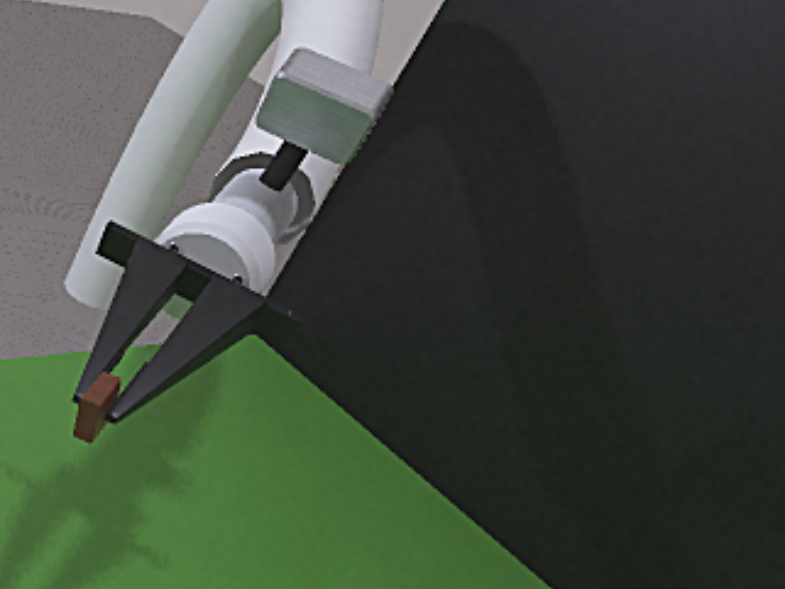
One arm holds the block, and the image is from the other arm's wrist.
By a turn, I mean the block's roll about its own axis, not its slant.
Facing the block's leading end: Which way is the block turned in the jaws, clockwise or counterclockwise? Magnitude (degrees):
9° counterclockwise
